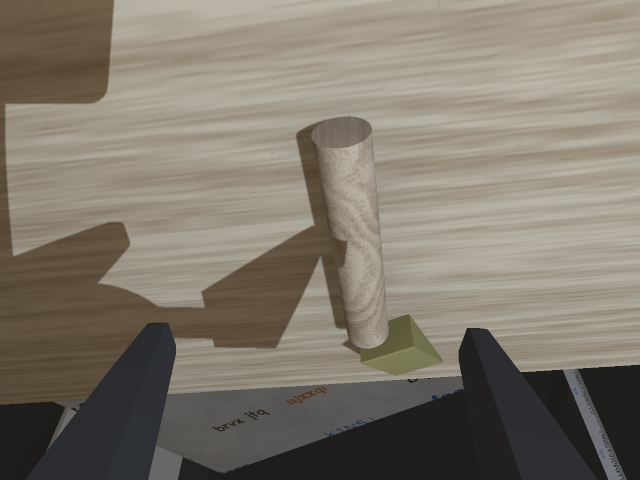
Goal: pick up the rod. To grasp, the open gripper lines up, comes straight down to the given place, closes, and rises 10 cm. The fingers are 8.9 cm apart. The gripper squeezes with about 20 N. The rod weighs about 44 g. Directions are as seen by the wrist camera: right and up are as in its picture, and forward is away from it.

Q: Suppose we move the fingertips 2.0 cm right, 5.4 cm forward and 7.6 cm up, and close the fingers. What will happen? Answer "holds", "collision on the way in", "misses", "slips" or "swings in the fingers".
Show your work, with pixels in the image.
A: Open fingertips: [260, 128] and [472, 132]
Their height above the table: 1.3 cm
Way in: clear.
The fingers overlap it by 1.3 cm from their tips.
Width at the pads: 2.5 cm
Once gripped, the pads press on it about 5° from head-on.
Weight: about 44 g
Center of mass: [357, 250], 6.8 cm horizontally from the middle of where it's gripped
The pads can hold that.
Answer: holds

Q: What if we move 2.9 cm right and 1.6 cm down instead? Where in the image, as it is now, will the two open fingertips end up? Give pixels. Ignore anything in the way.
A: [266, 386] and [556, 391]

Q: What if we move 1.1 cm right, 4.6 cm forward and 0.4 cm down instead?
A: [236, 321] and [456, 325]
